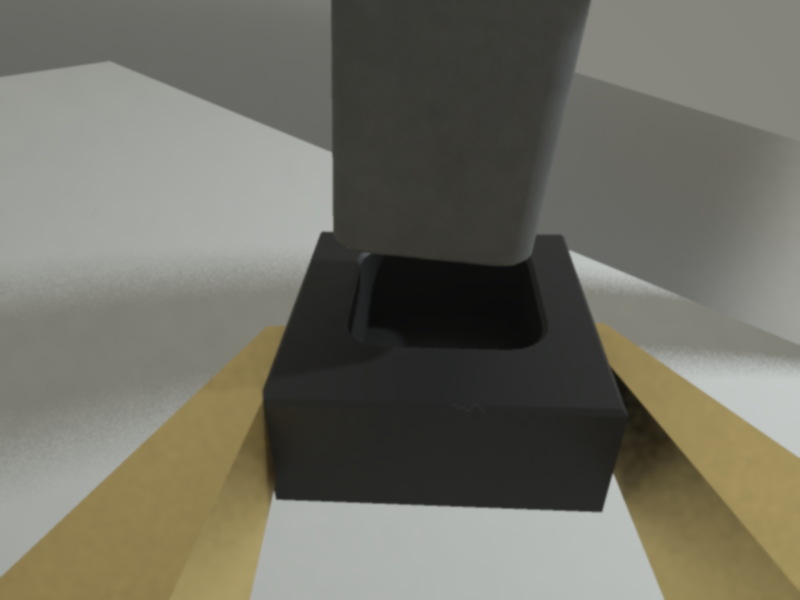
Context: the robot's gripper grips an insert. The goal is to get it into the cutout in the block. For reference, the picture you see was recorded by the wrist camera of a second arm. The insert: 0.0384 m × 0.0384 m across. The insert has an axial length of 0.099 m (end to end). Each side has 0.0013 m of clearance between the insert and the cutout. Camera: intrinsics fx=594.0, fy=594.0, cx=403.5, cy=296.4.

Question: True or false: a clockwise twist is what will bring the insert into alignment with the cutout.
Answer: False

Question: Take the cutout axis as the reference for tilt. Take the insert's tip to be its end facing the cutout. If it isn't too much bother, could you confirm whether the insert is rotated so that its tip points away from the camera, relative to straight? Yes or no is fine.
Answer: Yes

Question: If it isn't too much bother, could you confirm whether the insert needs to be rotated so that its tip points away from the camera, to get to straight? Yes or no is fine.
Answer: No

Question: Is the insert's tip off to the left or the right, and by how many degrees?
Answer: The left, 5°

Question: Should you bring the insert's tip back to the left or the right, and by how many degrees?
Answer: The right, 5°

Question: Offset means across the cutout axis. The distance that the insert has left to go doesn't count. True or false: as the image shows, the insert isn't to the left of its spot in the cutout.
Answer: False

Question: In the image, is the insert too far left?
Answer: Yes

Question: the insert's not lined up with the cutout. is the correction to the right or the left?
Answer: to the right
